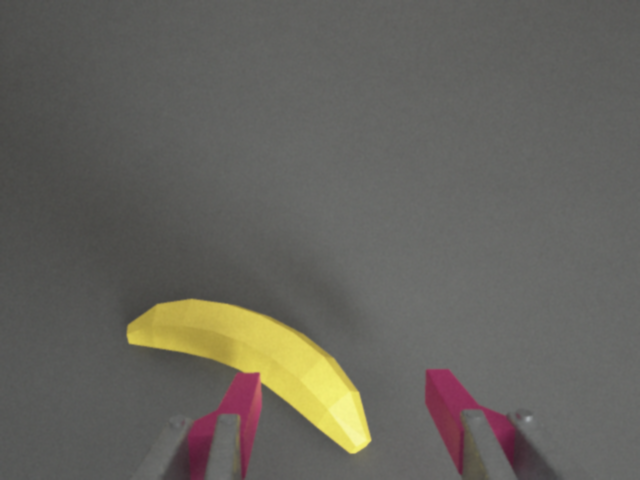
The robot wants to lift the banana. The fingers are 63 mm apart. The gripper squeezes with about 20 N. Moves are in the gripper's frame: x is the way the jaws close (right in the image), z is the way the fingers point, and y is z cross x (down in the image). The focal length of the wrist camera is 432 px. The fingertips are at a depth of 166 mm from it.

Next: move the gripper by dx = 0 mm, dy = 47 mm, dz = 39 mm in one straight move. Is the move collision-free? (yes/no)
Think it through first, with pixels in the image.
Path of the gripper's tip: [343, 388] to [338, 437]
Height above the table: 28 mm to -33 mm
After 24 mm, a finger hits the table at [434, 423].
Answer: no
